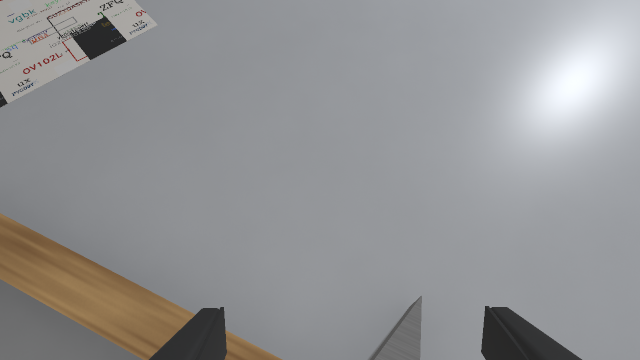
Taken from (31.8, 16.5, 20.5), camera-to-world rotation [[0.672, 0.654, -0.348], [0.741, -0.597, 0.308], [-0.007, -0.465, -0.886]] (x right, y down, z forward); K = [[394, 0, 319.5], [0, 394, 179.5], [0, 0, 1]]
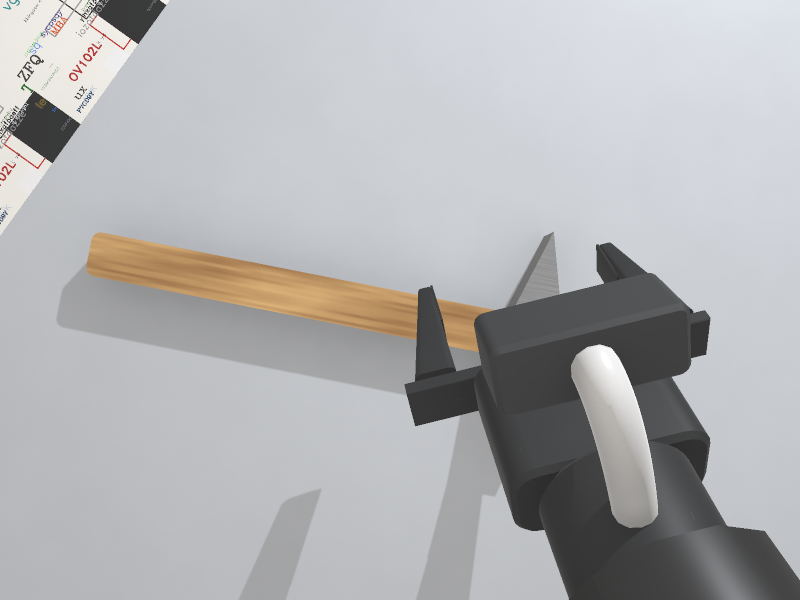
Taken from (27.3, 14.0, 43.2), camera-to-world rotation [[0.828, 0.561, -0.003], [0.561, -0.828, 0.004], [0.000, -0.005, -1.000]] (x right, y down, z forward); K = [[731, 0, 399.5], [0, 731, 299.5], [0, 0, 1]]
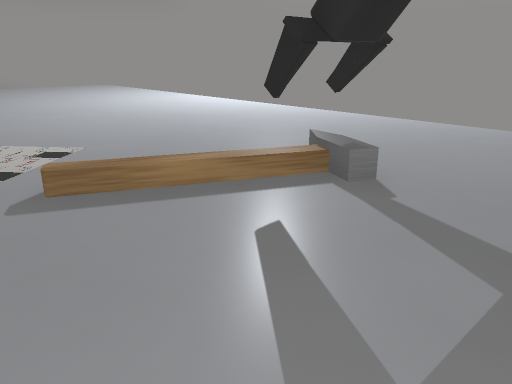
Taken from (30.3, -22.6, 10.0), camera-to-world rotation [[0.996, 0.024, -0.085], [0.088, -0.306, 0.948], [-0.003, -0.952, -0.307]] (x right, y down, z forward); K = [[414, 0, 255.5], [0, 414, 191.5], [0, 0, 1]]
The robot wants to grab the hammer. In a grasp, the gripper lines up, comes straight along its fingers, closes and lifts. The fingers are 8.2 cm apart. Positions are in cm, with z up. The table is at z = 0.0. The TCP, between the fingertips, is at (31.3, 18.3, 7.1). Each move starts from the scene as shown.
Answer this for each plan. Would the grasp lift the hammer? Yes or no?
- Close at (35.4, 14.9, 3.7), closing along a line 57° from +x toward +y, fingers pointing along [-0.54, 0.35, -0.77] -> No
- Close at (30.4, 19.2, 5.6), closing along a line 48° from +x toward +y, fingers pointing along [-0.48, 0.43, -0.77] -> No
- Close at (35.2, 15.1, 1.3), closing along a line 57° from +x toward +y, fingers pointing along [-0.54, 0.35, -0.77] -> Yes
